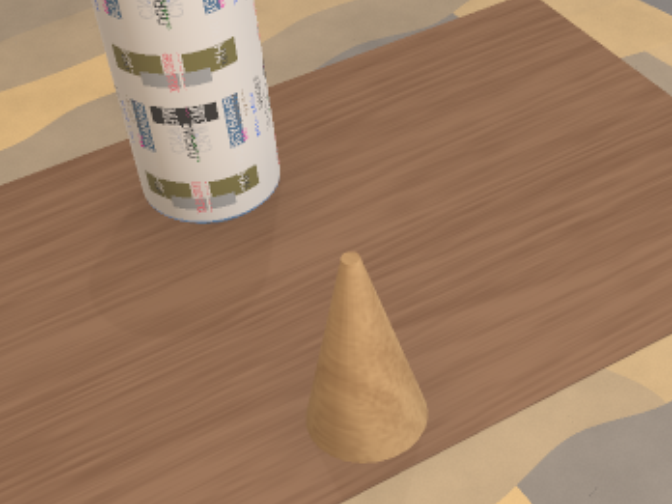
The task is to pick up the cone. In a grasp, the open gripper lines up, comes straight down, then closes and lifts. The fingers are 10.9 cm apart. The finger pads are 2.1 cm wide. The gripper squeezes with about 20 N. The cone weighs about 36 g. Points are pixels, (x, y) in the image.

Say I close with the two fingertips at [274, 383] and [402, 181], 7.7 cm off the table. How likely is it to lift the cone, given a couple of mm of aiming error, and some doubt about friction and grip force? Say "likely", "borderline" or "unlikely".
likely
